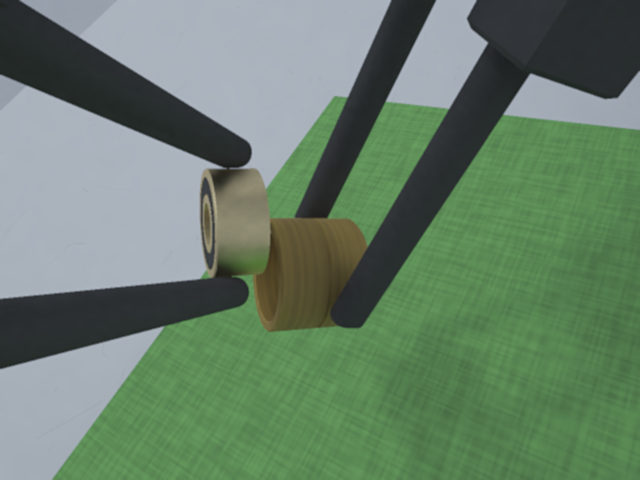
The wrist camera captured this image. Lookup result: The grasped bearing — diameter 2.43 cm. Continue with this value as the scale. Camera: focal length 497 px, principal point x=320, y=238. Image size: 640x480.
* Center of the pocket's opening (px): x=265, y=274
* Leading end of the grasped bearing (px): x=255, y=221
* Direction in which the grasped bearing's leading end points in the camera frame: [0.93, -0.06, 0.36]
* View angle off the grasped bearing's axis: 76°
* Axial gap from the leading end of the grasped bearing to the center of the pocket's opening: 6.1 mm
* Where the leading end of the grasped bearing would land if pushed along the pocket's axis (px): x=281, y=221
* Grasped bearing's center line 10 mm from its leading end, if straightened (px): x=211, y=221

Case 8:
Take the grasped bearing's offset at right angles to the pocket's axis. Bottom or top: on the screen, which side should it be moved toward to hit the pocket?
bottom

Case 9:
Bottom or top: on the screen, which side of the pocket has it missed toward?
top

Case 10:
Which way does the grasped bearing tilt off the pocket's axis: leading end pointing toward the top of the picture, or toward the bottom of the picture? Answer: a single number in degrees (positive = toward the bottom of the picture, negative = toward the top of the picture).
-3

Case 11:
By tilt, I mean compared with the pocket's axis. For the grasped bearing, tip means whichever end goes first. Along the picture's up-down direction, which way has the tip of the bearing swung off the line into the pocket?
Upward

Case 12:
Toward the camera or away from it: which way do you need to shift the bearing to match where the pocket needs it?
Away

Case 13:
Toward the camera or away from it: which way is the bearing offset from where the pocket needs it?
Toward
